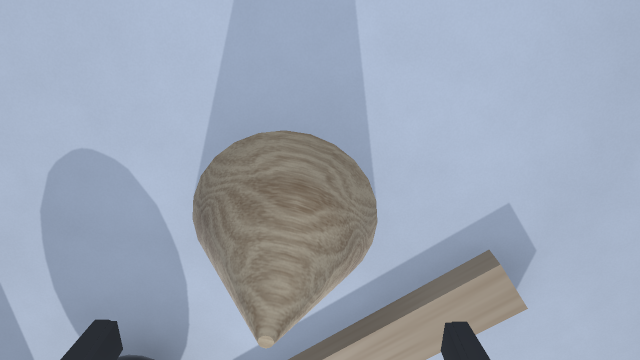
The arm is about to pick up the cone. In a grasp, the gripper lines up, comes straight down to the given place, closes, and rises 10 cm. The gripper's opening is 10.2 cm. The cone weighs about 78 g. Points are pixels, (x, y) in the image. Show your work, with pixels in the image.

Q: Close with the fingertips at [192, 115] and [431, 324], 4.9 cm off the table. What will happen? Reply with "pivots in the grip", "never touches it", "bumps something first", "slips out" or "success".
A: Way in: clear.
Between the pads: nothing. They close 0.7 cm to the side of it.
Answer: never touches it
